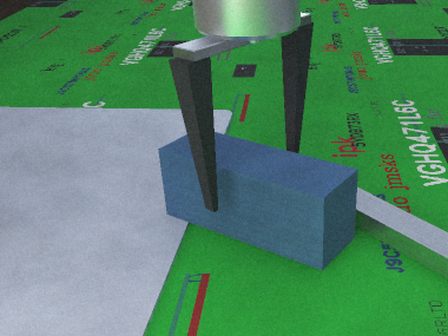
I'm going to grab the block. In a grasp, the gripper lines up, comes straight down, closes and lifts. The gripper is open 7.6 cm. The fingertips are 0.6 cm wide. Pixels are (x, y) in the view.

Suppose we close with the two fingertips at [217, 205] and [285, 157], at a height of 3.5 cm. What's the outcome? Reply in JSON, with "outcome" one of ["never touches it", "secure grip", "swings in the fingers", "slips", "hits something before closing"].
{"outcome": "secure grip"}
